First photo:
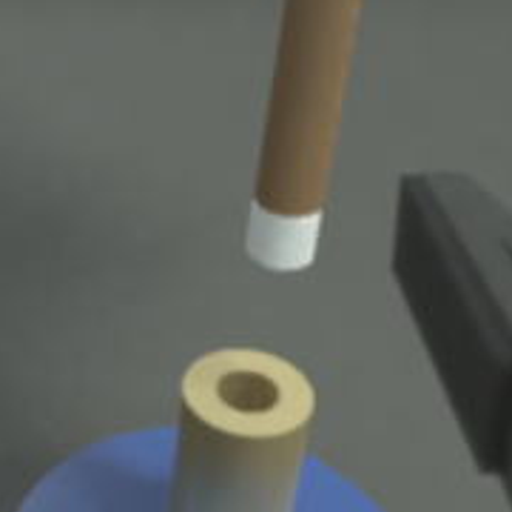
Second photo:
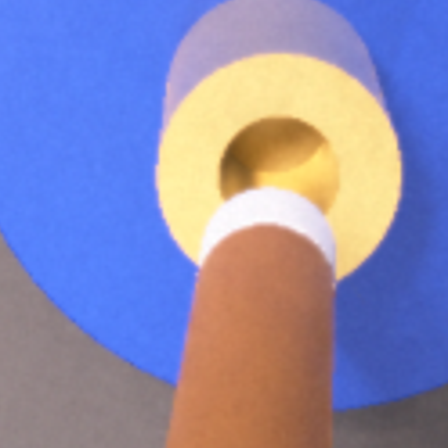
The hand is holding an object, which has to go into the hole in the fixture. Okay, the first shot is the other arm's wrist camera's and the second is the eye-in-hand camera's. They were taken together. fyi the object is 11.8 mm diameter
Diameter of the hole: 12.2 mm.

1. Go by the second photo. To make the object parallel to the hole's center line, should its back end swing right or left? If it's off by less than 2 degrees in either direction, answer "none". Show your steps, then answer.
Leading end at (269, 250)
30 mm back along its center line: (257, 364)
If it were straight, that would be at (276, 345)
The difference has a component of 18.1 px left
At about 12.85 px/mm, that's 18.1 / 12.85 = 1.4 mm
Its back end leans asin(1.4 / 30) = 3° that way, so its leading end points right
Answer: right
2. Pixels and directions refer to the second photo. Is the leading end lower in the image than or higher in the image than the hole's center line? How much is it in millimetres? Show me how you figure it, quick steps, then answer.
Leading end at (269, 250), hole at (279, 177)
Gap along the axis ≈ 30.8 mm
Pushed straight in, it lands at (264, 174)
Its miss has a component of 2.7 px toward the top of the picture
Scale that way ≈ 9.93 px/mm
Offset = 2.7 / 9.93 = 0.3 mm
Answer: 0.3 mm higher
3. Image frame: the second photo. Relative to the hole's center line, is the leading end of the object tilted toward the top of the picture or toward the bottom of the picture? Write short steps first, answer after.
Leading end at (269, 250)
30 mm back along its center line: (257, 364)
If it were straight, that would be at (276, 345)
The difference has a component of 20.0 px toward the bottom of the picture
At about 12.36 px/mm, that's 20.0 / 12.36 = 1.6 mm
Its back end leans asin(1.6 / 30) = 3° that way, so its leading end points toward the top of the picture
Answer: up
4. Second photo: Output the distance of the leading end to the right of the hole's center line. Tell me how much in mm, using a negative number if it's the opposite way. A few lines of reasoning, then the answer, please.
Leading end at (269, 250), hole at (279, 177)
Gap along the axis ≈ 30.8 mm
Pushed straight in, it lands at (264, 174)
Its miss has a component of 14.6 px left
Scale that way ≈ 10.02 px/mm
Offset = 14.6 / 10.02 = 1.5 mm
Answer: -1.5
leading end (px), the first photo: (278, 255)
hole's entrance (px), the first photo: (247, 391)
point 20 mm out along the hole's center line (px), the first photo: (262, 306)
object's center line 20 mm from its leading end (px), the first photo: (295, 154)
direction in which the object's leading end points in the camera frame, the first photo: [-0.08, 0.85, 0.52]
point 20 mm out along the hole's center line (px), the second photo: (283, 224)
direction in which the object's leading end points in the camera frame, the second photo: [0.05, -0.47, 0.88]
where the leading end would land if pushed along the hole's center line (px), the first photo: (255, 390)
